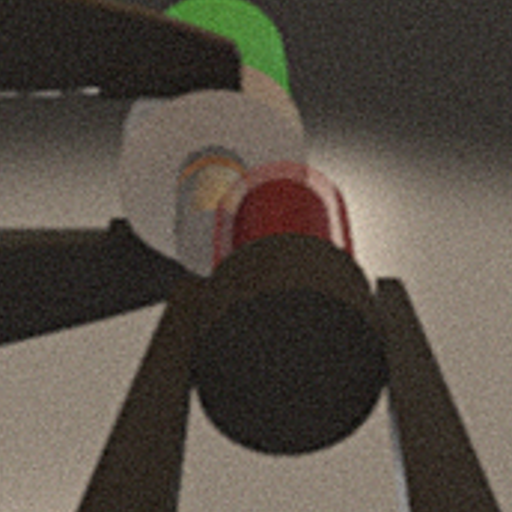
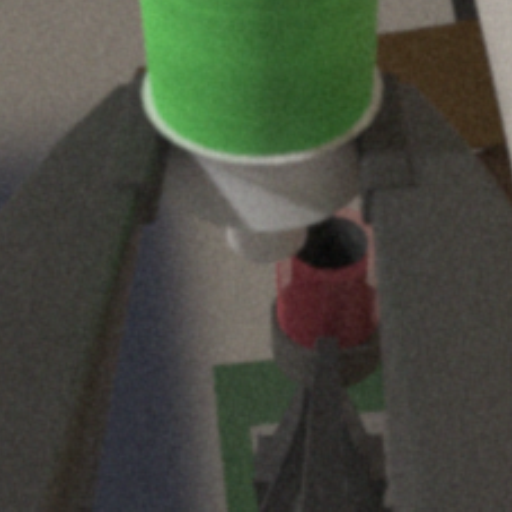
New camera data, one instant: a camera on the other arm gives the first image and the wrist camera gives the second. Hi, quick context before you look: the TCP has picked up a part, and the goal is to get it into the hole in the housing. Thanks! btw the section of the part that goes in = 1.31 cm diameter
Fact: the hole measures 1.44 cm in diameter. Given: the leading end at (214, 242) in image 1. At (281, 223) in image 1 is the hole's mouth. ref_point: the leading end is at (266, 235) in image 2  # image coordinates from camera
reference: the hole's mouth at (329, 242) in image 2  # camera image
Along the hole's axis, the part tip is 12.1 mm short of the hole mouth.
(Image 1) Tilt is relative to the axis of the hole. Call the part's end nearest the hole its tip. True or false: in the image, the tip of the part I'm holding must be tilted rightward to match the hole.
False
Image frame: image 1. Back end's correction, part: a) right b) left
a
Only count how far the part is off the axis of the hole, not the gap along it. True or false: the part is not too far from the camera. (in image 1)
False
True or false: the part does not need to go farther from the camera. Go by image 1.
True
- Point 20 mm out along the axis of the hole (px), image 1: (277, 154)
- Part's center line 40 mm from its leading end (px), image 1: (213, 122)
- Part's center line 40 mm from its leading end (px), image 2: (261, 34)
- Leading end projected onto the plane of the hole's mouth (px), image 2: (268, 284)
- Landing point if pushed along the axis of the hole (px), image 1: (211, 290)
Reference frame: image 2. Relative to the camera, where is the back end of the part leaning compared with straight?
Toward the camera
